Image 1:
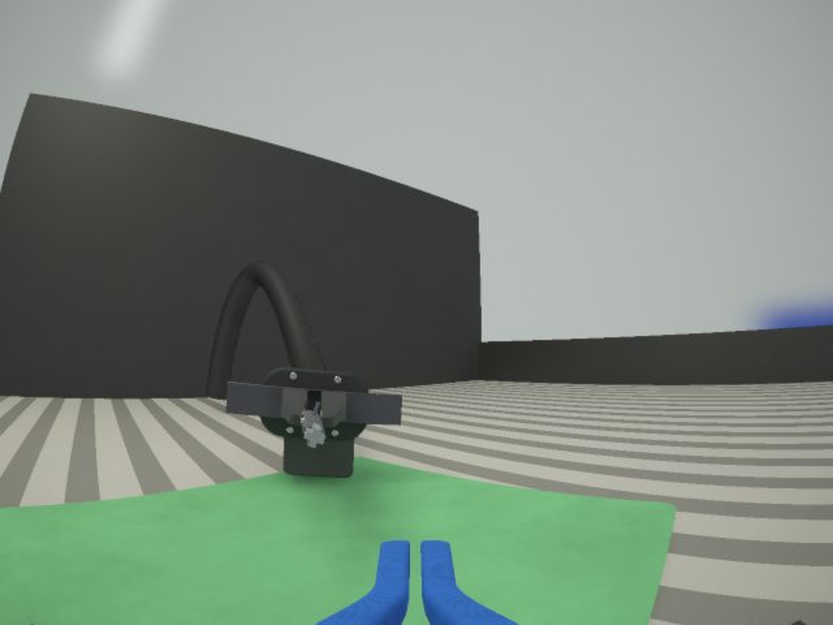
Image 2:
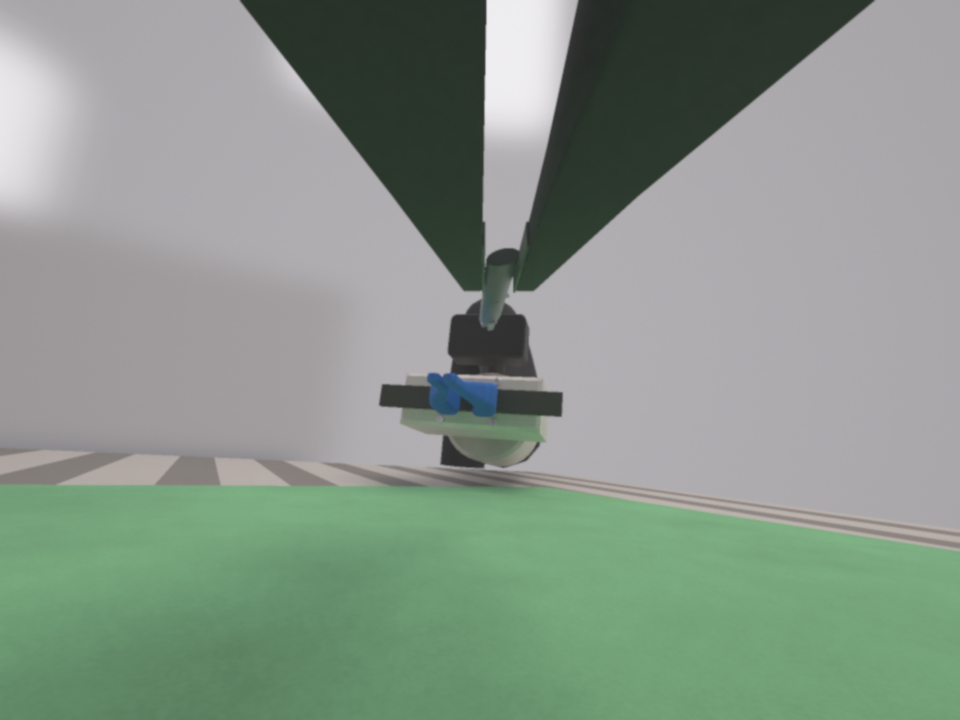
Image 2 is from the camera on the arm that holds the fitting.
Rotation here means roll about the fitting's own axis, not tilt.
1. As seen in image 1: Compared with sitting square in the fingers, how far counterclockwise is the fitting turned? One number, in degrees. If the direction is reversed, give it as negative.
-16

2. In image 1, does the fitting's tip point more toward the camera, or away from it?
Toward

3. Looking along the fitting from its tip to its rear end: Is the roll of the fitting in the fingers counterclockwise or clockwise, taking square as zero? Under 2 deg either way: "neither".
Clockwise
